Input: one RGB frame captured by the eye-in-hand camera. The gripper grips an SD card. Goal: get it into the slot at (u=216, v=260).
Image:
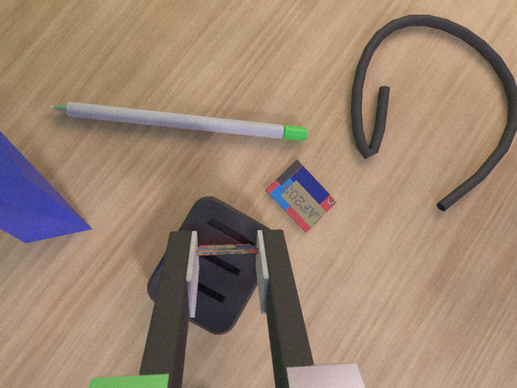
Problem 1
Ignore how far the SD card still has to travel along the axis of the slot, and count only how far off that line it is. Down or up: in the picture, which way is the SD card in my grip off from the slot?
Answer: up

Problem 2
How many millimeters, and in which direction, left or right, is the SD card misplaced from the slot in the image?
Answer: 4 mm, right

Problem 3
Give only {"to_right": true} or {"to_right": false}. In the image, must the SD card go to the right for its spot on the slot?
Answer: {"to_right": false}

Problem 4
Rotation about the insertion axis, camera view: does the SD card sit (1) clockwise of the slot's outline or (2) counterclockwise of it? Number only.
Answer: 2

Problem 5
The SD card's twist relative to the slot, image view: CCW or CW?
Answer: CCW

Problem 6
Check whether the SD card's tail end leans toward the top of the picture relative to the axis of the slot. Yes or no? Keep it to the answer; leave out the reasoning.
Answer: Yes

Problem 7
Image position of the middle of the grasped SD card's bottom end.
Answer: (224, 247)

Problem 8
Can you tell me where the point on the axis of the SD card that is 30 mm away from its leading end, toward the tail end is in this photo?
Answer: (228, 251)

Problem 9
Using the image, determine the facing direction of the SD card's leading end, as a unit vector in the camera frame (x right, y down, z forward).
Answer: [-0.14, 0.09, 0.99]

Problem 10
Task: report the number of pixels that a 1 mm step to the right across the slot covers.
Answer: 2.1

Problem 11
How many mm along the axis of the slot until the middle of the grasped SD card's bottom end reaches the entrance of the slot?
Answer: Hard to tell when looking along the axis: about 0 to 4 mm. A look from the side would help.

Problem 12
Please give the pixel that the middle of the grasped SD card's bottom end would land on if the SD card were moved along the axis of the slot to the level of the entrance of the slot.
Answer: (224, 246)
